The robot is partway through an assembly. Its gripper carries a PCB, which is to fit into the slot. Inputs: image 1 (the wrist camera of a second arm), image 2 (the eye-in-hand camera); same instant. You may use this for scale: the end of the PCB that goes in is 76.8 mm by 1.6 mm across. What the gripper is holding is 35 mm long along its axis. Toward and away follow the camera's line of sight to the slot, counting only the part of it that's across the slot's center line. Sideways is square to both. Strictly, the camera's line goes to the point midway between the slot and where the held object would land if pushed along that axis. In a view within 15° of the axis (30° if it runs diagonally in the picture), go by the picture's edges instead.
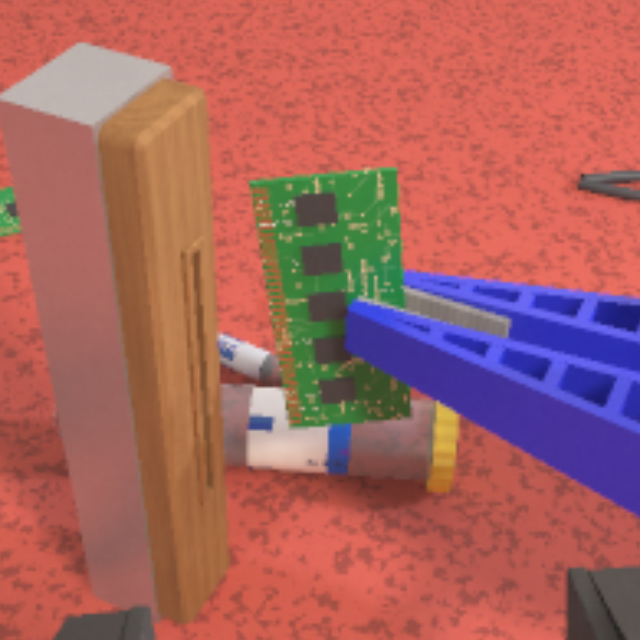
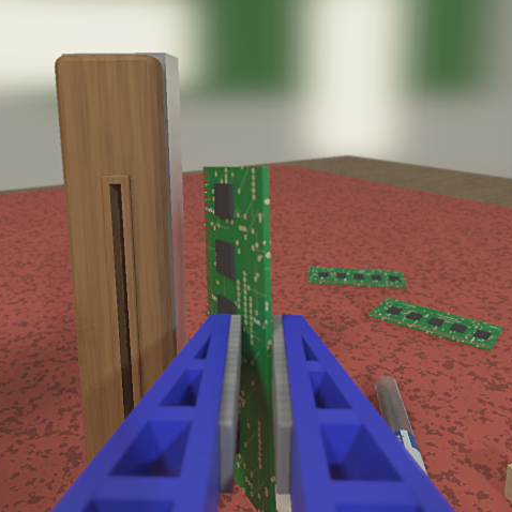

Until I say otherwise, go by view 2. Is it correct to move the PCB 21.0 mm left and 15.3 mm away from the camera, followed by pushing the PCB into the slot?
Not yet. Swing the PCB's rear end 21° left and 19° away from the camera, pivoting on its leading end. Then make that move, and guide it straight in.
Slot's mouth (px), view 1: (204, 384)
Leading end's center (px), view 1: (271, 316)
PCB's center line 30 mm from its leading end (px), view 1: (387, 305)
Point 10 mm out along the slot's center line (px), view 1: (239, 396)
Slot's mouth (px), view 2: (123, 318)
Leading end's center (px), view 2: (209, 308)
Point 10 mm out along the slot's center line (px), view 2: (113, 335)
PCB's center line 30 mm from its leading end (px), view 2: (259, 344)
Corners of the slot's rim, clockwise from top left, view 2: (109, 184), (120, 184), (135, 439), (125, 439)
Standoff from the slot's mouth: 5.6 mm
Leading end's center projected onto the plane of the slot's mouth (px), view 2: (211, 300)
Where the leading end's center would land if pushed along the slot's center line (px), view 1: (252, 310)
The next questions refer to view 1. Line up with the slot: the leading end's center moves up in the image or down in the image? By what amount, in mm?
Down, 21.7 mm
